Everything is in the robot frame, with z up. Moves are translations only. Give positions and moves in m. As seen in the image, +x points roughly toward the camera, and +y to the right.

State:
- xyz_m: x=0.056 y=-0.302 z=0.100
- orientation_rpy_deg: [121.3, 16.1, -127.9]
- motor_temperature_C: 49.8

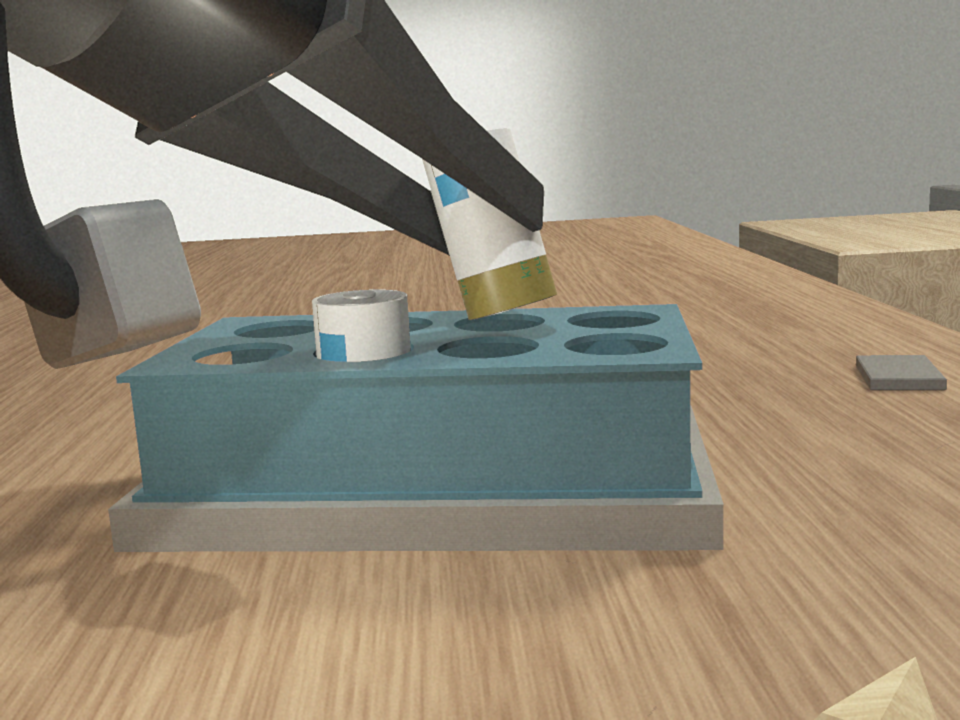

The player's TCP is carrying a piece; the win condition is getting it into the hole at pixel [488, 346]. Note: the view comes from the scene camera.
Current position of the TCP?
x=0.056 y=-0.302 z=0.100
